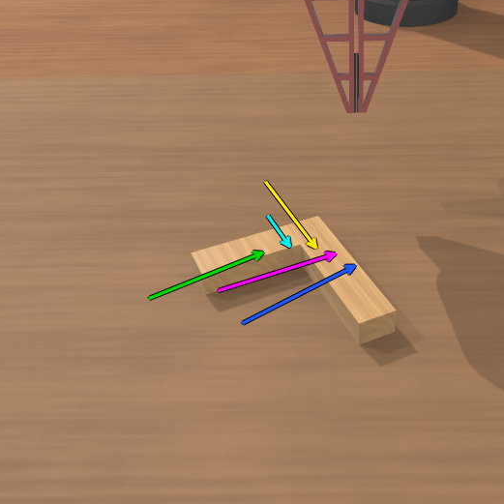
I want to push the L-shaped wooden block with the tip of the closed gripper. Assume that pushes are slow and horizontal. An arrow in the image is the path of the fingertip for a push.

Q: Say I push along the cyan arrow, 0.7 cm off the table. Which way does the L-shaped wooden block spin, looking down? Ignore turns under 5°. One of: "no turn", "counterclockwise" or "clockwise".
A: no turn
